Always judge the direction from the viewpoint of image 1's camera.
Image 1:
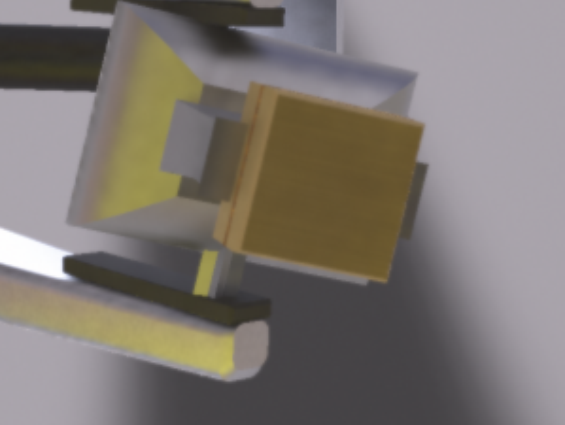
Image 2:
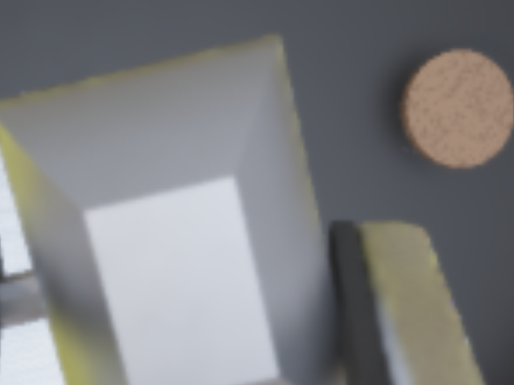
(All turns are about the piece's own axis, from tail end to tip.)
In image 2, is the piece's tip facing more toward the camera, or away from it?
away

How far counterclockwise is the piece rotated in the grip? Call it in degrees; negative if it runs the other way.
-11

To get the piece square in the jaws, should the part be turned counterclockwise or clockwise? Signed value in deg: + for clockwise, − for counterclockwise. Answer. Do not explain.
-11
